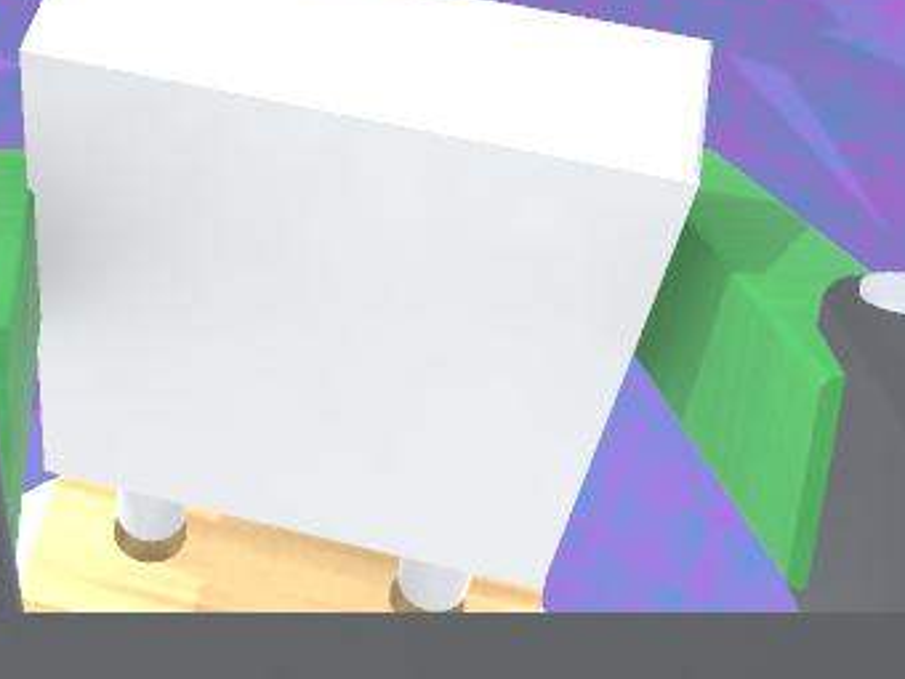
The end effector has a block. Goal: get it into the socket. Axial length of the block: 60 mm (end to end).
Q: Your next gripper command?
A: It's lined up and straight, so guide it straight in.

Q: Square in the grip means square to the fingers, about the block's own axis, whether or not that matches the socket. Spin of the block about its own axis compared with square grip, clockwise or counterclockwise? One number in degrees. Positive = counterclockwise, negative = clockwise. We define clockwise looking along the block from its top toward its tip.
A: -16
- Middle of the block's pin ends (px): (289, 548)
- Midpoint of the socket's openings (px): (286, 564)
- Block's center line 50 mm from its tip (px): (350, 152)
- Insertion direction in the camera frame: [0.00, 0.64, 0.77]
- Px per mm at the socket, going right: 11.4
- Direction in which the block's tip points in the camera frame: [0.00, 0.63, 0.77]
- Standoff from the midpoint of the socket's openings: 2.4 mm
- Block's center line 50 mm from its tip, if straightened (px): (352, 149)
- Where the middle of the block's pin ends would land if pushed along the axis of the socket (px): (287, 562)
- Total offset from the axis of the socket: 0.2 mm
